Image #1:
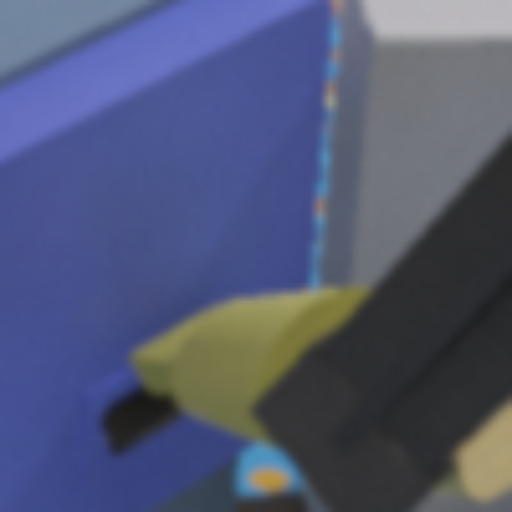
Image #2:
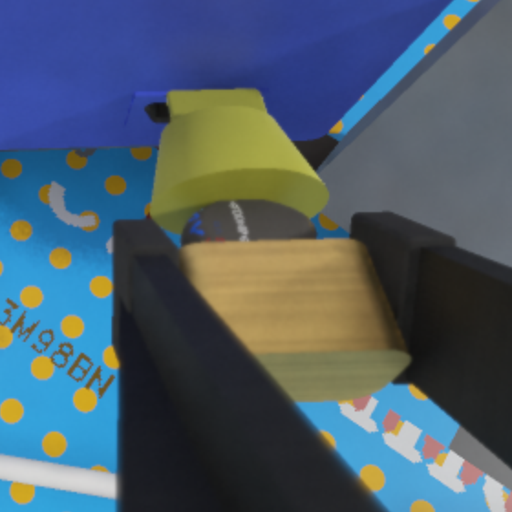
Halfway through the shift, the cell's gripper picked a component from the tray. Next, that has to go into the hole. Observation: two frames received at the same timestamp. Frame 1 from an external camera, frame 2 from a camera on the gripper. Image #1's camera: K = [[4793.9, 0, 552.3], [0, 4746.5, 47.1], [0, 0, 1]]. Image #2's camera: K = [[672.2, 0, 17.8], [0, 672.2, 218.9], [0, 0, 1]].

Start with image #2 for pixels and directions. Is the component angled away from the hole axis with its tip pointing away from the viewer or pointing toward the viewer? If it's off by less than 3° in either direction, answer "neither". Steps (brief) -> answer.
If it were straight, the component would be seen about 62° from end-on
It's seen about 46° from end-on
Its tail end leans 62 - 46 = 16° toward the viewer, so its tip points away from the viewer
Answer: Away

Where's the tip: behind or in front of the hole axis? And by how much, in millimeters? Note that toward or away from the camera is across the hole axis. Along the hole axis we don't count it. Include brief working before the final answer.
Image #2: tip at (209, 101), hole at (193, 112)
Image #1: tip at (175, 352), hole at (152, 407)
Let g be the gap along the axis, d the offset away from image #2's camera, and s the offset to the right in image #2
s ≈ 3.6 mm
In image #2 it looks -1.7 mm out along the axis: 0.89 g + 0.45 d - 0.01 s = -1.7
In image #1 it looks -8.0 mm across the axis (down is positive): 0.56 d - 0.83 s = -8.0
Solving: g = 2.7 mm, d = -9.0 mm
Answer: 9.0 mm in front

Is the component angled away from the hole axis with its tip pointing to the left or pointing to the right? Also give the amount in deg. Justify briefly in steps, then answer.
Tip at (209, 101)
50 mm back along its center line: (269, 317)
If it were straight, that would be at (243, 346)
The difference has a component of 27.1 px to the right
At about 6.2 px/mm, that's 27.1 / 6.2 = 4.4 mm
Its tail end leans asin(4.4 / 50) = 5° that way, so its tip points to the left
Answer: 5° left
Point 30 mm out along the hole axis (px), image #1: (327, 490)
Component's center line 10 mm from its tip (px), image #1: (231, 359)
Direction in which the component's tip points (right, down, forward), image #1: [-0.80, -0.06, 0.60]
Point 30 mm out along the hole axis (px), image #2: (210, 242)
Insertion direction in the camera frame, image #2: [-0.03, -0.94, 0.33]
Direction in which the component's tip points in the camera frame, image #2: [-0.02, -0.80, 0.60]
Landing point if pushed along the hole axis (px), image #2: (207, 89)
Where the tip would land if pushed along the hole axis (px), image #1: (160, 345)

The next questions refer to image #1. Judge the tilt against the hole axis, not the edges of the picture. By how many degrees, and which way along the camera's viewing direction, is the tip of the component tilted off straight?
11° away from the camera

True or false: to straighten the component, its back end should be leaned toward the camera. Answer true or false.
false
